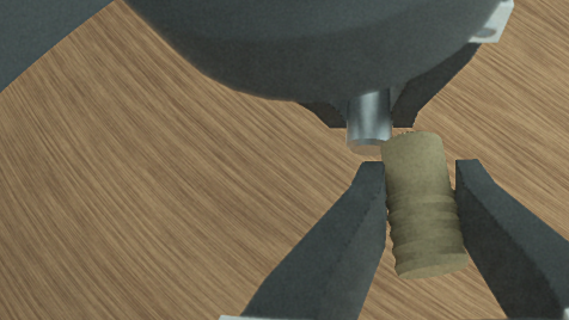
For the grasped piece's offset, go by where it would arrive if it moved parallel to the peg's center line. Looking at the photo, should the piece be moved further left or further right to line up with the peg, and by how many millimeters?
Further left, 15.9 mm
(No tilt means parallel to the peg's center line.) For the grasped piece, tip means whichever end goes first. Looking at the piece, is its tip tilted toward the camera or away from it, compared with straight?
away
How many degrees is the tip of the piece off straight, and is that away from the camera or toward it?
8°, away from the camera
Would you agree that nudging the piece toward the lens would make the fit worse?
Yes
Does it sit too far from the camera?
No.
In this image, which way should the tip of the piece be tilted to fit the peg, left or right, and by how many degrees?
Right, 7 degrees
